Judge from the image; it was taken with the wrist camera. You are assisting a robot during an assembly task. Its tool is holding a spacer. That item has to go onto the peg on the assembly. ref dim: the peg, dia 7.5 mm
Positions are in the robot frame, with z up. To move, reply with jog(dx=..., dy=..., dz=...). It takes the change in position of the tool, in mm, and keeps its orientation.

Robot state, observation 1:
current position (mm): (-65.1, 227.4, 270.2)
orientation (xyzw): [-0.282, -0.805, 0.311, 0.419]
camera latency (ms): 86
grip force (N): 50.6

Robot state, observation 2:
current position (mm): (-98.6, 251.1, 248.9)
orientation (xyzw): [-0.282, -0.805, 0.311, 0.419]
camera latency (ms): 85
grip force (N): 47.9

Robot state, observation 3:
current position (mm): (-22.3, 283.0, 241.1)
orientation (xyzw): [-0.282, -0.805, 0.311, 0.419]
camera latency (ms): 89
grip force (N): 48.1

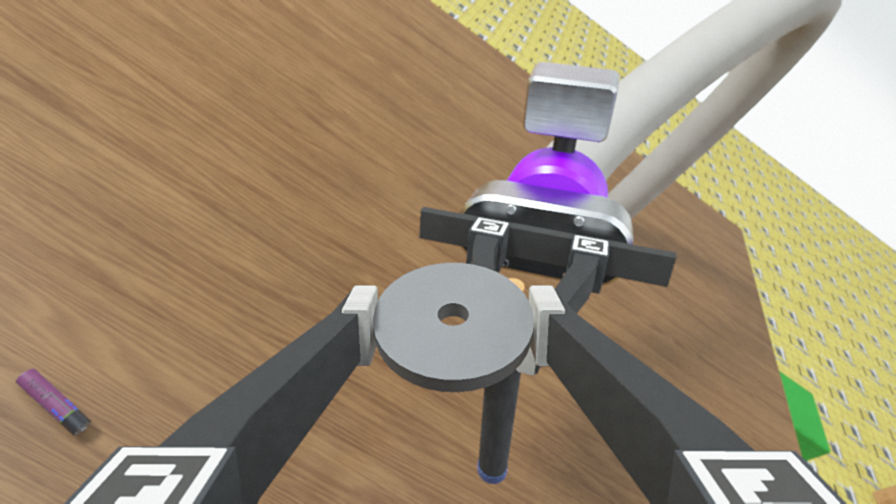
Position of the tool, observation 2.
(-98.6, 251.1, 248.9)

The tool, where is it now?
(-22.3, 283.0, 241.1)

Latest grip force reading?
48.1 N
